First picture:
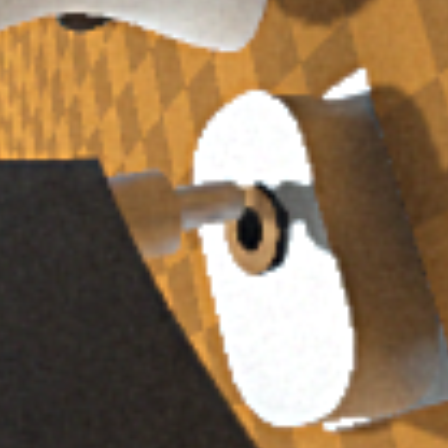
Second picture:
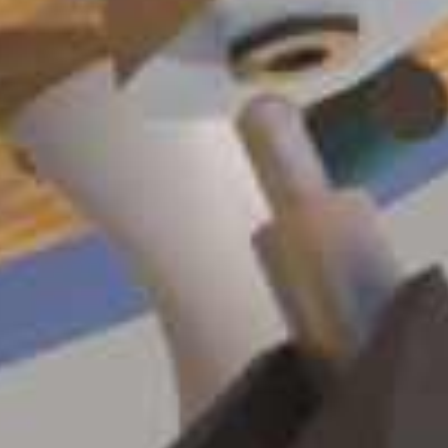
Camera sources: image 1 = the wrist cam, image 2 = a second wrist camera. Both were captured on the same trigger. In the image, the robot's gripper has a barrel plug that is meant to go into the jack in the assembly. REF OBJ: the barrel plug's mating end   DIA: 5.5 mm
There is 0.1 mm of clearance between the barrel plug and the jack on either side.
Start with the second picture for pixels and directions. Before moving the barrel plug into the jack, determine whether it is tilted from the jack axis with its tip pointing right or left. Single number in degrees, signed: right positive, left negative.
-10

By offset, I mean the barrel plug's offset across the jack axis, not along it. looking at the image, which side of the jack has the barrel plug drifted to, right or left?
left

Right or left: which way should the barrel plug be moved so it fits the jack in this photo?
right

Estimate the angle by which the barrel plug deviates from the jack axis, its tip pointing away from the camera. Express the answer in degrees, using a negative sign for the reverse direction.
3

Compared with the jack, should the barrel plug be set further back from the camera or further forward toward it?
Further forward

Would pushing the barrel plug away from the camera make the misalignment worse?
Yes
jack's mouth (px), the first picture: (249, 229)
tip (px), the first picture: (236, 197)
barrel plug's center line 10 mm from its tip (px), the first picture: (167, 210)
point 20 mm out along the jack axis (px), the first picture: (110, 231)
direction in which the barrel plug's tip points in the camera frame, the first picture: [0.93, -0.12, 0.34]
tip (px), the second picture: (259, 104)
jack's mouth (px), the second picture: (296, 60)
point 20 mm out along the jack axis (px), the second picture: (353, 286)
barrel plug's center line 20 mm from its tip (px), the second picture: (352, 316)
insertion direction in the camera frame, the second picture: [-0.24, -0.94, 0.24]
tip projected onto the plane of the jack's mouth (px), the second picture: (252, 76)
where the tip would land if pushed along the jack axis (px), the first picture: (253, 197)
